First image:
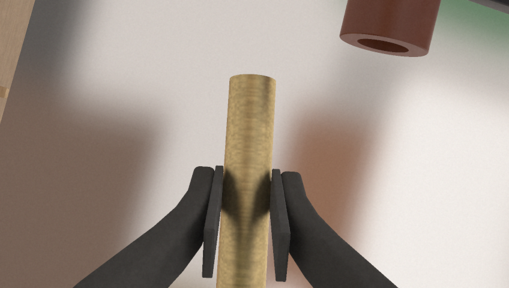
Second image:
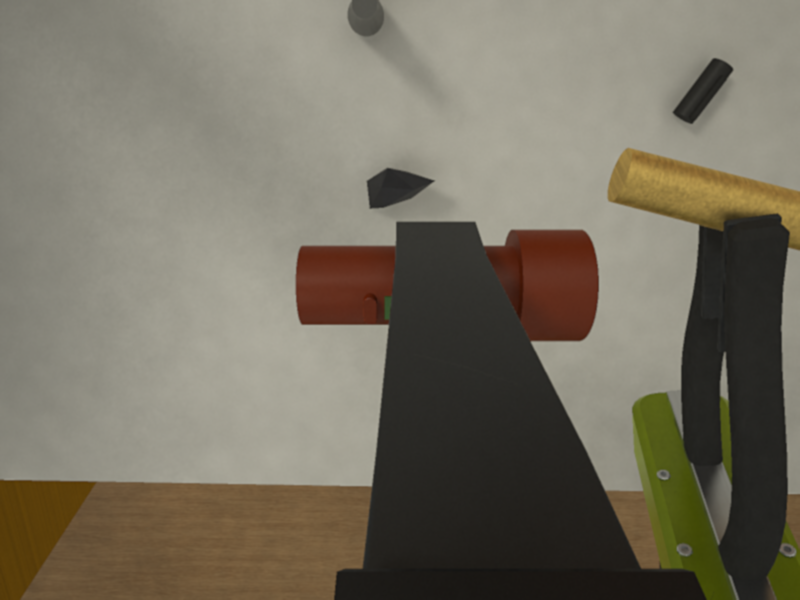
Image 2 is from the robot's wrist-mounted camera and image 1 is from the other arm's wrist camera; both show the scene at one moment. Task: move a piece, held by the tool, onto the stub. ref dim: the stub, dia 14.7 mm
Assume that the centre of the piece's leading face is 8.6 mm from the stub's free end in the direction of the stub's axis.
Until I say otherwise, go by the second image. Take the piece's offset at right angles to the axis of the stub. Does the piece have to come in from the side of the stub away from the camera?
No

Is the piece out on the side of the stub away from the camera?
No

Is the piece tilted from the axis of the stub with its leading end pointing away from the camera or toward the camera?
away

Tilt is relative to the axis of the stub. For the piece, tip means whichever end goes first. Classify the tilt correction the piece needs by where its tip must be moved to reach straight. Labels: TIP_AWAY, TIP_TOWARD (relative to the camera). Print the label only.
TIP_TOWARD

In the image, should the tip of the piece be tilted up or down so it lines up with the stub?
down

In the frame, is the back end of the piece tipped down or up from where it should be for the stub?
down
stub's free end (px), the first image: (252, 80)
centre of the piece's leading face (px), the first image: (382, 45)
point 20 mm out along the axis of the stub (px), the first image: (256, 20)
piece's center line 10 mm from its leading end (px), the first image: (390, 12)
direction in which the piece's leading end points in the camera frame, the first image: [-0.23, 0.97, 0.04]
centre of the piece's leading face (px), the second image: (579, 285)
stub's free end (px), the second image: (619, 175)
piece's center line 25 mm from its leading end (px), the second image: (471, 285)
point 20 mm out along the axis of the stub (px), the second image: (546, 156)
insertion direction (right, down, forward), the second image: [0.97, 0.26, -0.02]
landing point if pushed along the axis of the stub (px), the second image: (616, 294)
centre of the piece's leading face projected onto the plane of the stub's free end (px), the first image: (382, 74)
